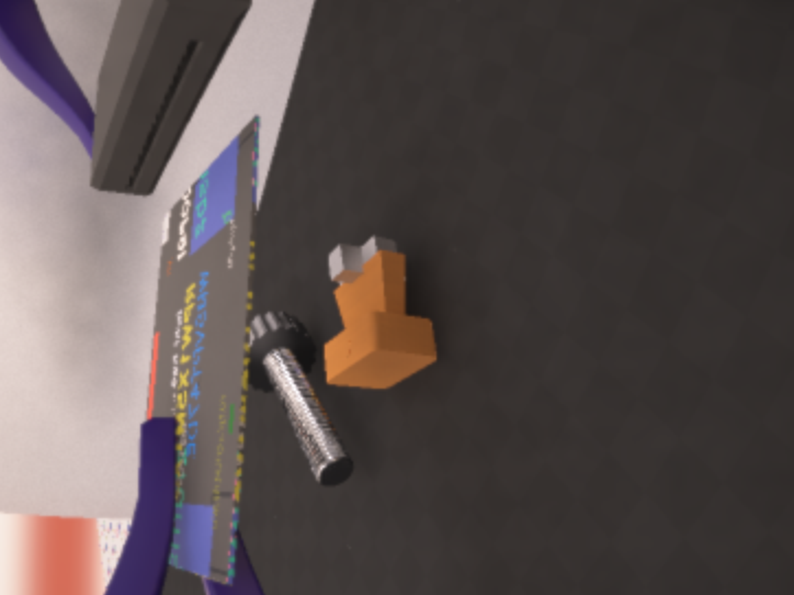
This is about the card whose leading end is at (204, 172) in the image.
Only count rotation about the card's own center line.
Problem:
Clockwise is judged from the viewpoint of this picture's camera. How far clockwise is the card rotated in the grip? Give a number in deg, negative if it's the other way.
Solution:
21
